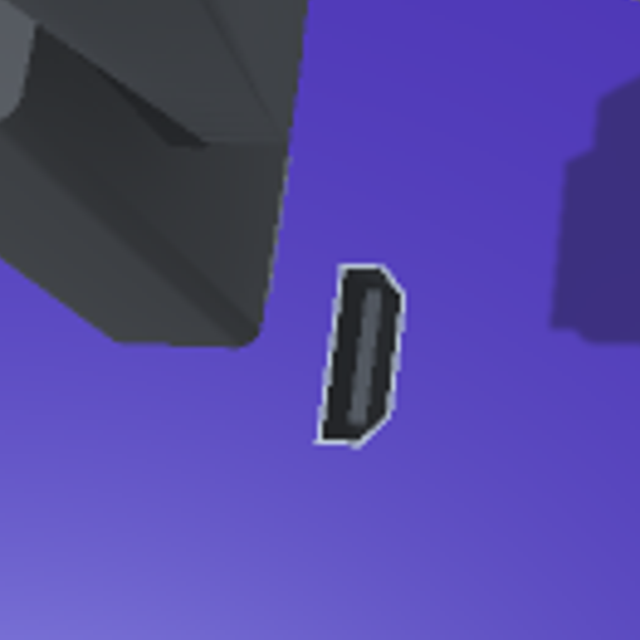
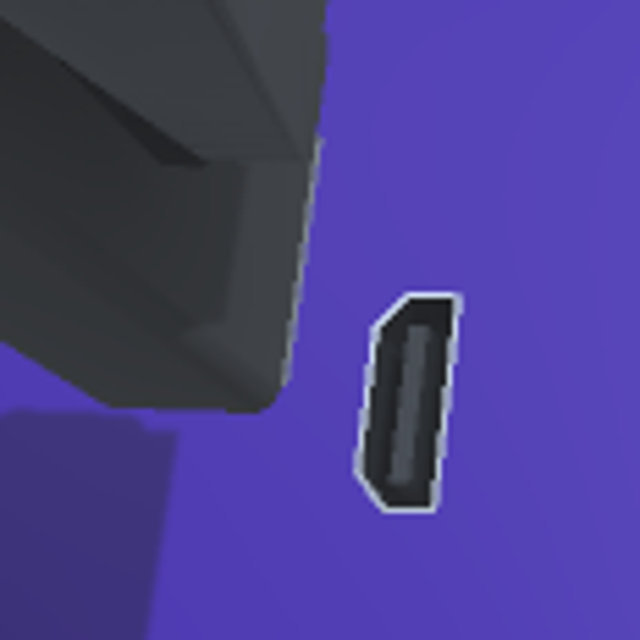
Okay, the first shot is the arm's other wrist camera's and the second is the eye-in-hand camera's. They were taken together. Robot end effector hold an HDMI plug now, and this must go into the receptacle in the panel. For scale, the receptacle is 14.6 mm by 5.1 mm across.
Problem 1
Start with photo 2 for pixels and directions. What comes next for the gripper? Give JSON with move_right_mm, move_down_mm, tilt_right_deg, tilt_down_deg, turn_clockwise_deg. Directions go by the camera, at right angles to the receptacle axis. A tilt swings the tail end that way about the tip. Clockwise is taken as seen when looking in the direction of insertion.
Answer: {"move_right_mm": 0.0, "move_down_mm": -0.1, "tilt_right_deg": 0, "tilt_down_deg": 0, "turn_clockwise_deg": 0}
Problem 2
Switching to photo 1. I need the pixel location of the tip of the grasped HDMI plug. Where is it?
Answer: [246, 226]
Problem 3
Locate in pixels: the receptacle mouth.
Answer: [363, 354]
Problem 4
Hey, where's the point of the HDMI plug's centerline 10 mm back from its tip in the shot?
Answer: [204, 179]
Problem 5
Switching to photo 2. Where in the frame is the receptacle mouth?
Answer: [406, 400]
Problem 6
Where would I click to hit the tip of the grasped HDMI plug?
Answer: [265, 260]
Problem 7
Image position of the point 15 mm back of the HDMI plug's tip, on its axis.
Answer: [180, 177]
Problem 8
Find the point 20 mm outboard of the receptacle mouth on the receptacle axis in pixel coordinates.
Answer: [336, 330]
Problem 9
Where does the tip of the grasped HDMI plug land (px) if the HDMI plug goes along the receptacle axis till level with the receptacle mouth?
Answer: [406, 402]
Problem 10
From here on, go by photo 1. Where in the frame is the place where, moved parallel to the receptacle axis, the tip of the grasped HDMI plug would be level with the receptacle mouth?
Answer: [363, 352]
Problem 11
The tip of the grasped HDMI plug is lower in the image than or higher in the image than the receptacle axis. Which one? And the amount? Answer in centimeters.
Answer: Higher, 0.01 cm
